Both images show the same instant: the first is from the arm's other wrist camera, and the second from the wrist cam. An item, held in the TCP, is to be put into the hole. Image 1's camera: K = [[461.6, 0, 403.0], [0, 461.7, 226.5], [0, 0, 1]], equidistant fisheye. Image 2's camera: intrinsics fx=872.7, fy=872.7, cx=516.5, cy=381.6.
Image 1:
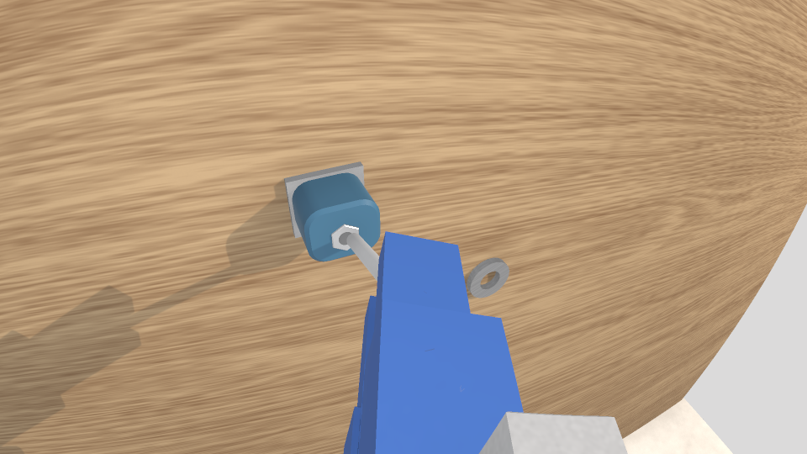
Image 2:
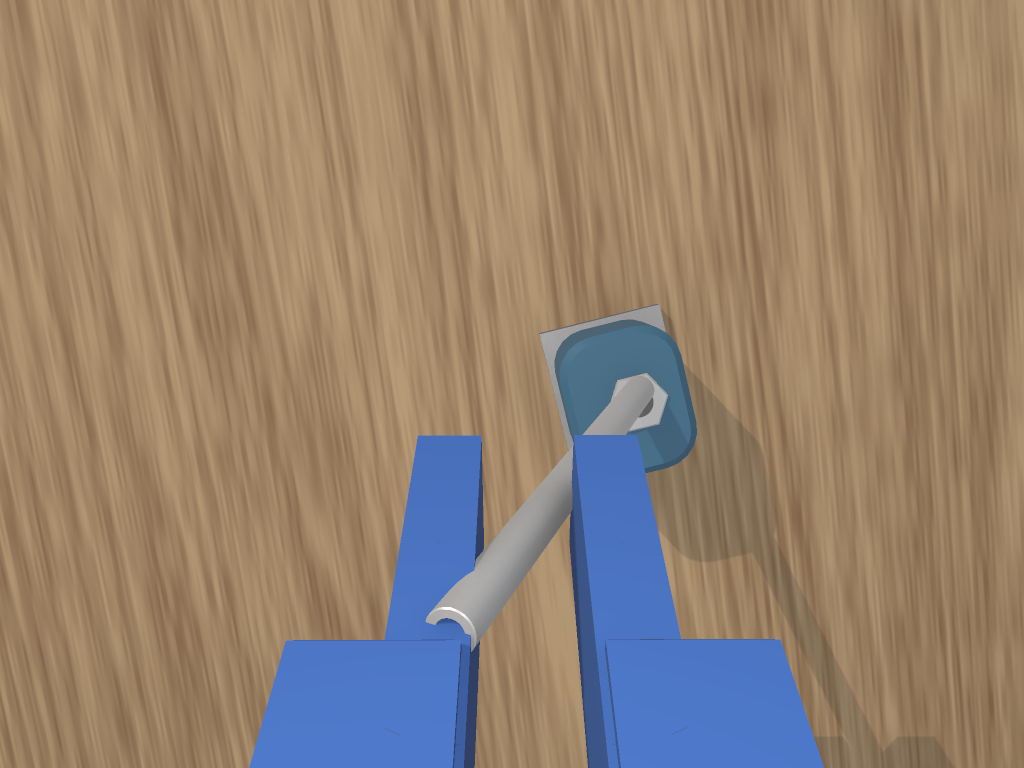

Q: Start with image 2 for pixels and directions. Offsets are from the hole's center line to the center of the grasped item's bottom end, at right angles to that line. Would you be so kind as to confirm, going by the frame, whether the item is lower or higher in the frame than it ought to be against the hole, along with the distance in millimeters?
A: Higher, 3.3 mm
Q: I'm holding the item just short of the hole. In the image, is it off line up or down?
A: up
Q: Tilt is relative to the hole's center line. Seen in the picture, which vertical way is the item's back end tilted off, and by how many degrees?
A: Down, 8°
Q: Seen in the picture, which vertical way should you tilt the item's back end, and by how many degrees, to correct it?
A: Up, 8°
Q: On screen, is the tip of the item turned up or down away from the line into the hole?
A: up
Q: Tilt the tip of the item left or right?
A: Left
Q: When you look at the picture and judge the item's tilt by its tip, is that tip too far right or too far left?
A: The tip is too far right.
